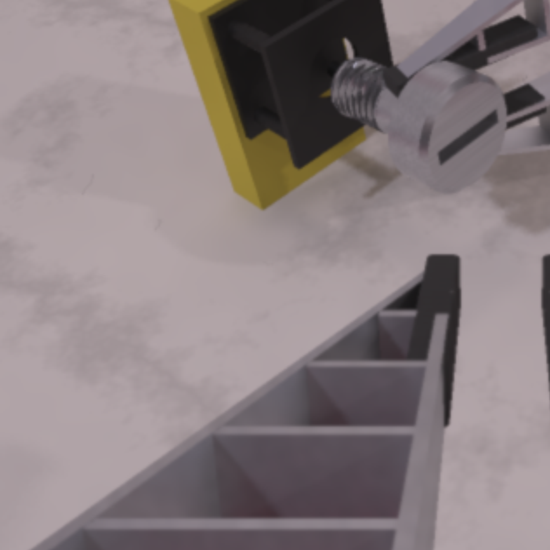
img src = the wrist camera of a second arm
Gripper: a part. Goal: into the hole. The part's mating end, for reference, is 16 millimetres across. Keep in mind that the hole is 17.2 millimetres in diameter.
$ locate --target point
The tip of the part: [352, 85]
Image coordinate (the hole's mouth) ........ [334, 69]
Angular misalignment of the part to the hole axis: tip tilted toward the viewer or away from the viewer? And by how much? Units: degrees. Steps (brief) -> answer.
Tip at [352, 85]
30 mm back along its center line: [431, 120]
If it were straight, that would be at [432, 128]
The difference has a component of 3.3 px toward the viewer
At about 2.51 px/mm, that's 3.3 / 2.51 = 1.3 mm
Its tail end leans asin(1.3 / 30) = 2° that way, so its tip points away from the viewer
=> 2° away
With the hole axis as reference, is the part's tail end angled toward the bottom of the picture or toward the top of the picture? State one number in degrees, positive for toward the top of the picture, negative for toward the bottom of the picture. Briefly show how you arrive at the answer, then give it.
Tip at [352, 85]
30 mm back along its center line: [431, 120]
If it were straight, that would be at [432, 128]
The difference has a component of 6.5 px toward the top of the picture
At about 4.05 px/mm, that's 6.5 / 4.05 = 1.6 mm
Its tail end leans asin(1.6 / 30) = 3° that way, so its tip points toward the bottom of the picture
=> 3
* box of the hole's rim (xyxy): [309, 38, 359, 100]
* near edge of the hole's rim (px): [314, 58]
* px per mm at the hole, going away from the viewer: 2.7
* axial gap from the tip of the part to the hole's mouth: 7.0 mm
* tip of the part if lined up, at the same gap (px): [352, 78]
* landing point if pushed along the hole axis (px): [334, 76]
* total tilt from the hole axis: 4°
